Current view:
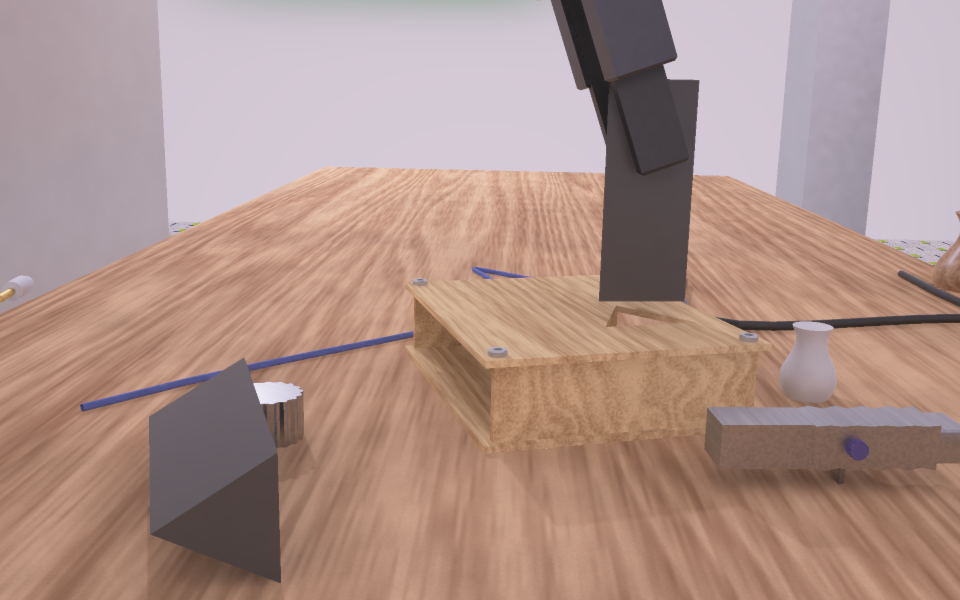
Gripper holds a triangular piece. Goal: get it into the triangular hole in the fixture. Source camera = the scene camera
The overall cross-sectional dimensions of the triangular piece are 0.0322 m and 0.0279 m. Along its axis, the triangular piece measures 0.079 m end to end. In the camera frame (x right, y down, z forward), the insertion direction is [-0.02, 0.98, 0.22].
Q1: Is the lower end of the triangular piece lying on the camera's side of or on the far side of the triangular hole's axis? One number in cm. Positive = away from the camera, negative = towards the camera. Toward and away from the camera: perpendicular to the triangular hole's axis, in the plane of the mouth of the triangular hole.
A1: 0.85
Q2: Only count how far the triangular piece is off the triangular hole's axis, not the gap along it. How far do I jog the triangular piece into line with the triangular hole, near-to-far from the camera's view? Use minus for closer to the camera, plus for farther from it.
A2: -8.5 mm
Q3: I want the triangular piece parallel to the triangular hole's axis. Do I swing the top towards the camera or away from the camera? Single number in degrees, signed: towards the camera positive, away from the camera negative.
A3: 0
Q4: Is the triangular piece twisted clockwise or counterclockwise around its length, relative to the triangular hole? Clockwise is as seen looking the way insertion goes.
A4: Clockwise
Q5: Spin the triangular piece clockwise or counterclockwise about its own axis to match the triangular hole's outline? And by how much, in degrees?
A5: Counterclockwise, 10°
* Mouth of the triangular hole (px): x=638, y=317
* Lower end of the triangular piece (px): x=635, y=296
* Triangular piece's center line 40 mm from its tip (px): x=641, y=189
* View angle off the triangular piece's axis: 78°
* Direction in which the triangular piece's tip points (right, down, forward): [-0.02, 0.98, 0.22]
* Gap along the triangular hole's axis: 0.63 cm
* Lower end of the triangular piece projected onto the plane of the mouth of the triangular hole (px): x=634, y=312
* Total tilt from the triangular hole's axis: 0°
